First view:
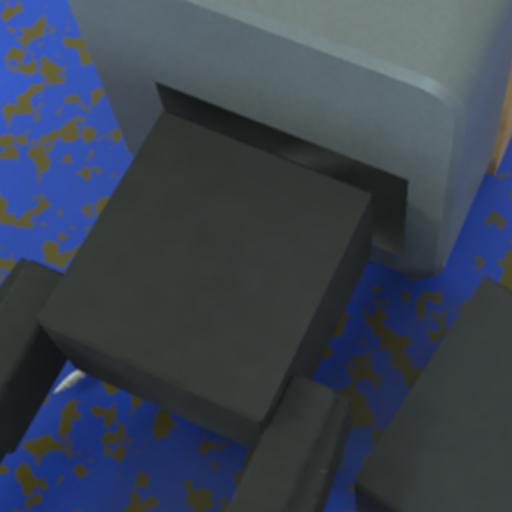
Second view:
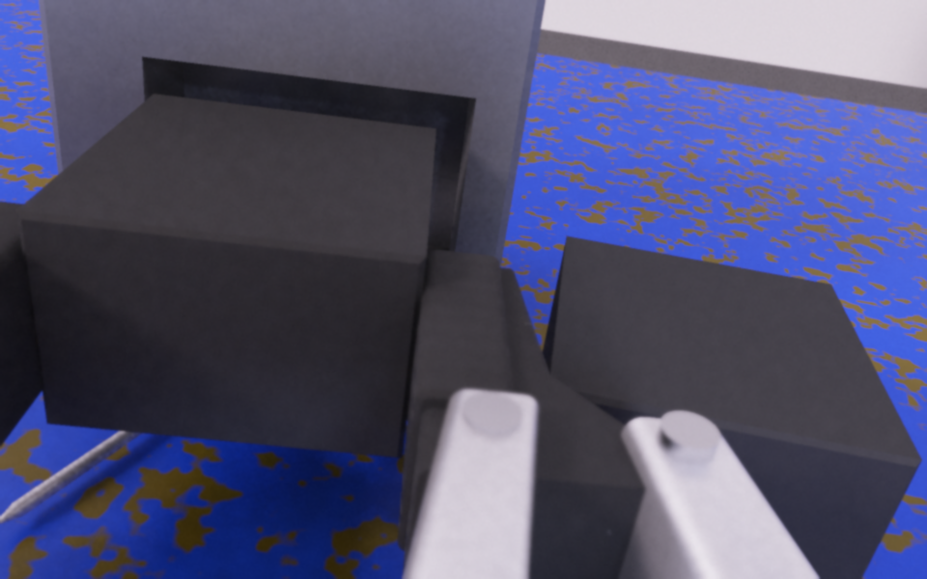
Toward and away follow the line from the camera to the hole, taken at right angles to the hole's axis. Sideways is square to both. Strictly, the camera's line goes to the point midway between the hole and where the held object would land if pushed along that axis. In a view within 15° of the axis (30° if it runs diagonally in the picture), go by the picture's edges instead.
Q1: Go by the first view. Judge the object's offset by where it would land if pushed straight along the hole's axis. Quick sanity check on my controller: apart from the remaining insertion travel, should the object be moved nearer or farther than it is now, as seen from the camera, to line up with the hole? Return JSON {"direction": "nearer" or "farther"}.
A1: {"direction": "nearer"}
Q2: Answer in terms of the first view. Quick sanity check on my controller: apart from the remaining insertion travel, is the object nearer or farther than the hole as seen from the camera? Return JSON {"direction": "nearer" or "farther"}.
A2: {"direction": "farther"}
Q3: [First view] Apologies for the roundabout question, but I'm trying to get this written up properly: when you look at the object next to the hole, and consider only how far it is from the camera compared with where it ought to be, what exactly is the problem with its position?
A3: It's too far from the camera
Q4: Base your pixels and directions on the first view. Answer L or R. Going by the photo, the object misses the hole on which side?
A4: L
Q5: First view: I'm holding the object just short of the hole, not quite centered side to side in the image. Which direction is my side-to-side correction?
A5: Rightward.
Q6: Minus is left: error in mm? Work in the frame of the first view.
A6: -1 mm
